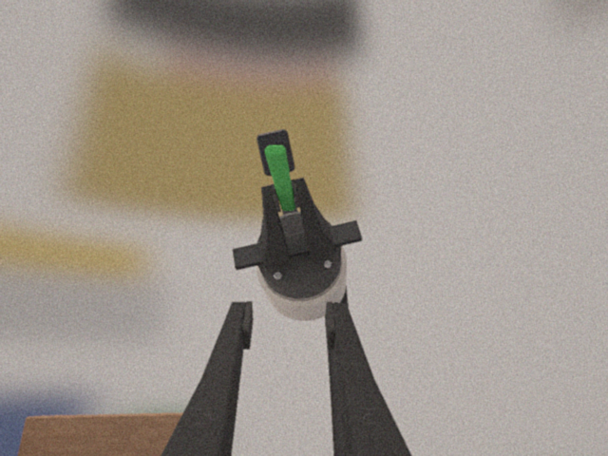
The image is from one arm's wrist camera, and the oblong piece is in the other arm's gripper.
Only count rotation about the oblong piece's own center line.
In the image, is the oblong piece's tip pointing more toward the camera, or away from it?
toward

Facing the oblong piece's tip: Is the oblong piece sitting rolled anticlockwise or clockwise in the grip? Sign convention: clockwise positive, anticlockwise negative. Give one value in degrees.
11

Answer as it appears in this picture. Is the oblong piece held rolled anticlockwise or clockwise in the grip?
clockwise
